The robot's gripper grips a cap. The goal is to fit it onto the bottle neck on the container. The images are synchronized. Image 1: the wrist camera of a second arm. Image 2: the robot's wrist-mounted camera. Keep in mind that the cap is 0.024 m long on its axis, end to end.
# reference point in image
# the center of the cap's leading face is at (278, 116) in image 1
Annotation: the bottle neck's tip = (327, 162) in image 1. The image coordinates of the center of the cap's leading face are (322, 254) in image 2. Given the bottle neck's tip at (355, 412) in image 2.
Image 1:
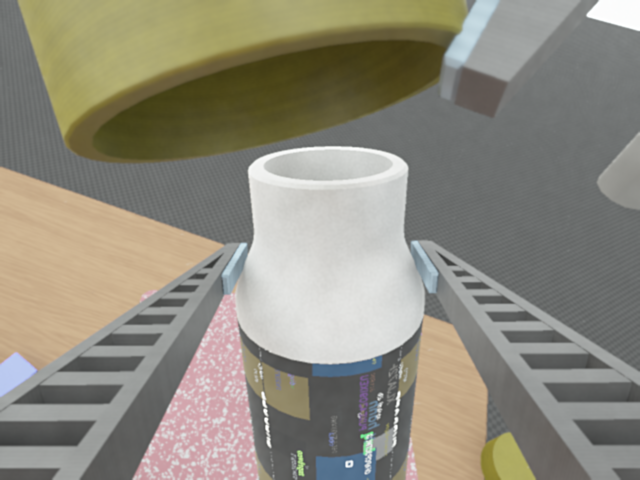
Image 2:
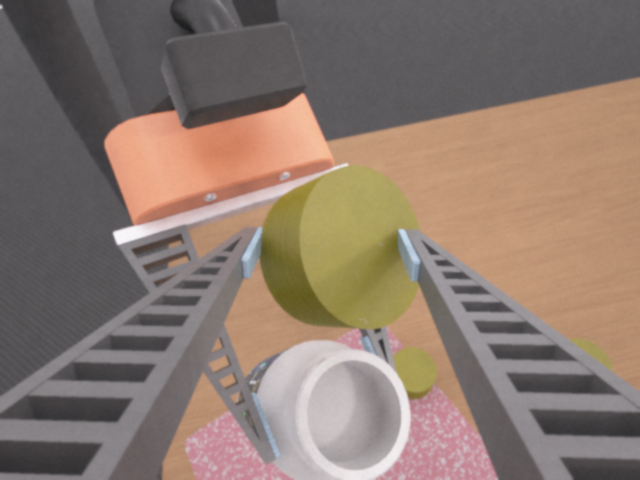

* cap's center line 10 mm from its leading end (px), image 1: (258, 40)
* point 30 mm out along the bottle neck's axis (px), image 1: (326, 44)
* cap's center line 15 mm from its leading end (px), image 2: (349, 248)
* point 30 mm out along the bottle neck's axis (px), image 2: (393, 417)
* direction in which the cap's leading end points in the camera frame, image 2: [-0.58, 0.14, 0.80]
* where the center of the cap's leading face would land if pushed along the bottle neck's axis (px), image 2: (308, 269)
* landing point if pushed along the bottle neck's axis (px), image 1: (286, 248)
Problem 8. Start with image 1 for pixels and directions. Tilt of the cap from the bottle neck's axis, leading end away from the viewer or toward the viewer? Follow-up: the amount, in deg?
toward, 17.6°
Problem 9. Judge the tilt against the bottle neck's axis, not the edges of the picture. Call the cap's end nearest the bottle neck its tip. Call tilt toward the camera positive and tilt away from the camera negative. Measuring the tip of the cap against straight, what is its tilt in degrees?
+17.6°
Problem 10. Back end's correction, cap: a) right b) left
a
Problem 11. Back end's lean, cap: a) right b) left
b
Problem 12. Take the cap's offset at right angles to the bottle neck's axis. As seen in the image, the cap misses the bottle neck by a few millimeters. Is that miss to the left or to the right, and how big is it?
To the left, 8.8 mm
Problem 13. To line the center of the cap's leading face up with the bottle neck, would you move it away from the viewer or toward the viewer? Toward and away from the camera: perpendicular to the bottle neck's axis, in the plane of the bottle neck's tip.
away
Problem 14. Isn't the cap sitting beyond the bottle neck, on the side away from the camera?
No
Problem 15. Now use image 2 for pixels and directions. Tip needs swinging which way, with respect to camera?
Away from the camera.
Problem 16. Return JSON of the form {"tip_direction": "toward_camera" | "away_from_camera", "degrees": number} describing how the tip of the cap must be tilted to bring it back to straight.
{"tip_direction": "away_from_camera", "degrees": 15.1}
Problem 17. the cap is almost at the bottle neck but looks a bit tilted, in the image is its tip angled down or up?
its tip is angled up.
